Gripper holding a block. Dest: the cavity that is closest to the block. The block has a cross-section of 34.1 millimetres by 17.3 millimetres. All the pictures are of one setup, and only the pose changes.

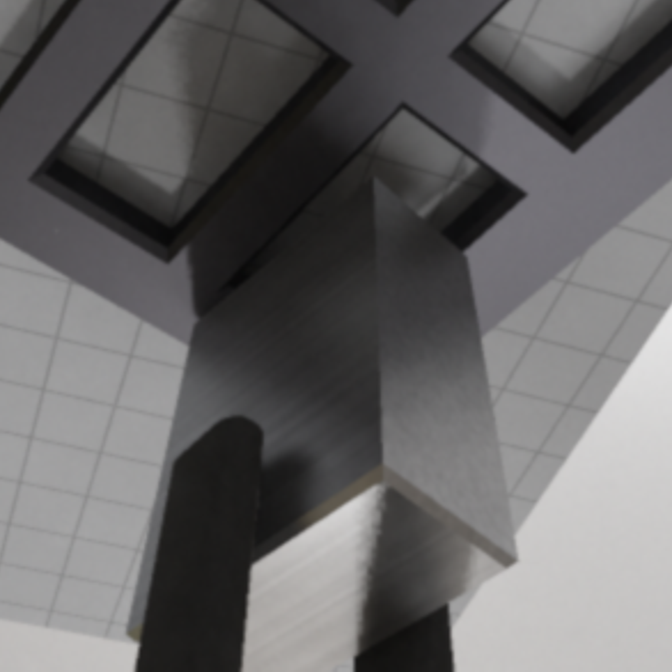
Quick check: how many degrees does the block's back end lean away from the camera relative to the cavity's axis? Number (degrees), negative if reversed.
-0.9
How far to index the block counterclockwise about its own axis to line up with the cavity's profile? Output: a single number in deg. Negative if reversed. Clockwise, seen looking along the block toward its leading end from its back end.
+5.2
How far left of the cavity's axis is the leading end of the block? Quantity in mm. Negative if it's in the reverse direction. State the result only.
+5.5
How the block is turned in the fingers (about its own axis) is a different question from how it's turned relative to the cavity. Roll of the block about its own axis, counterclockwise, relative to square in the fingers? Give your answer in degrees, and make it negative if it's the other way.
-5.2
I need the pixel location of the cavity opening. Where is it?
(366, 245)

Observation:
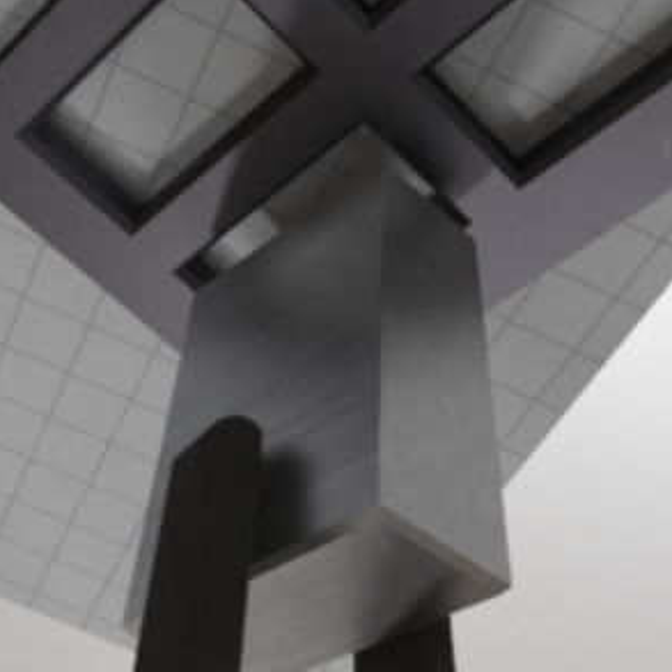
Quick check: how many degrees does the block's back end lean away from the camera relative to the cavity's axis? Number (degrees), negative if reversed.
+10.0
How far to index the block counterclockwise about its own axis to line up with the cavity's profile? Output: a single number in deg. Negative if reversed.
+0.6
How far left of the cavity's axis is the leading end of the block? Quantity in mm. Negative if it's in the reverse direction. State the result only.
-2.2
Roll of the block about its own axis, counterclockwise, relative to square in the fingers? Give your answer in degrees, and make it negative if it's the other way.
-6.4
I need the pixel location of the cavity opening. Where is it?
(316, 248)

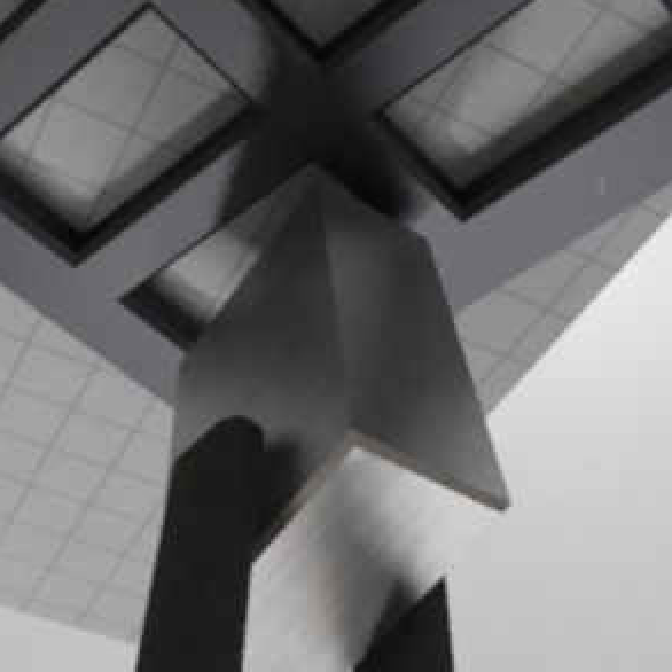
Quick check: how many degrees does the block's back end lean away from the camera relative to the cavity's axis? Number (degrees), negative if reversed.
-7.0
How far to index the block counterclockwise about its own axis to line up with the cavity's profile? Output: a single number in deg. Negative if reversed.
-14.2
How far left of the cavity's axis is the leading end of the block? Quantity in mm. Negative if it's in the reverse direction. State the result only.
-5.3
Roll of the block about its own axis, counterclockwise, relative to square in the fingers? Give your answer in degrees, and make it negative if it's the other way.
+5.1
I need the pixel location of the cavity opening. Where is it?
(263, 277)

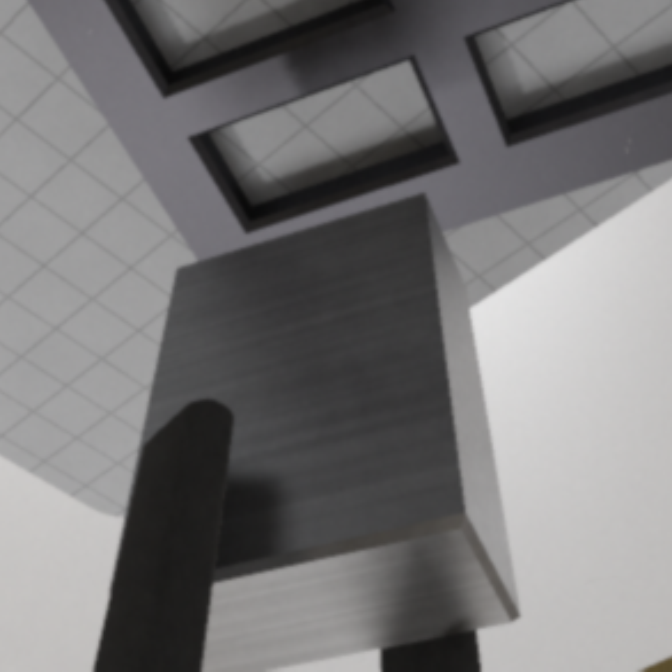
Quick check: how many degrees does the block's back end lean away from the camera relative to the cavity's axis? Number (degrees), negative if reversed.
+0.9
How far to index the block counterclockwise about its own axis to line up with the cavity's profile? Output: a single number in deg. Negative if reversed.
+1.3
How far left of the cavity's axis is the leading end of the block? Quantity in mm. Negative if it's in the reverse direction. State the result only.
-0.2
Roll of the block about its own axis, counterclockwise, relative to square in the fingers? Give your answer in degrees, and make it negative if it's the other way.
-28.8
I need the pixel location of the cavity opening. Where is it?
(324, 150)

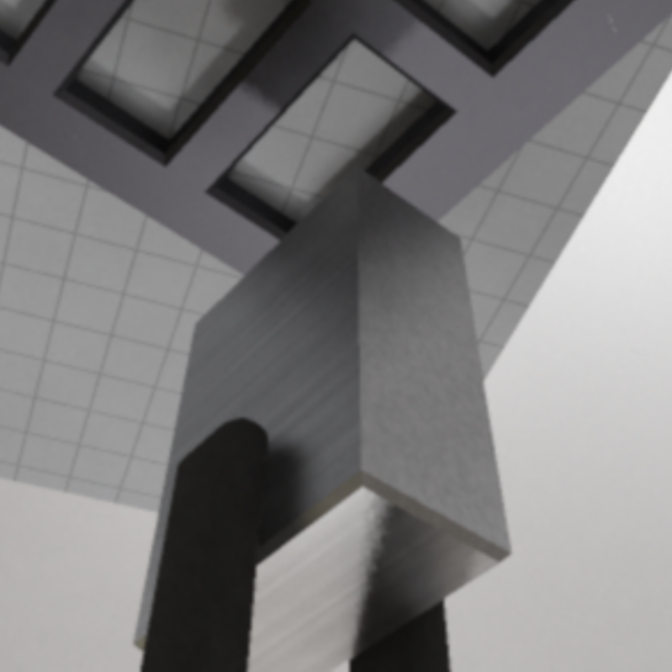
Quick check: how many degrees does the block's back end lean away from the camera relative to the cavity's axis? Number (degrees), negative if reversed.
0.0
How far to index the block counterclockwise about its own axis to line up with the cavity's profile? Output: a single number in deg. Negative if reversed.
0.0
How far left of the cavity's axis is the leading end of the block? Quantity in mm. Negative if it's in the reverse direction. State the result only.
0.0
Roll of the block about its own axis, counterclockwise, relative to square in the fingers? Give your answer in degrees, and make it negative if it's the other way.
0.0
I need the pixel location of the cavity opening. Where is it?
(327, 153)
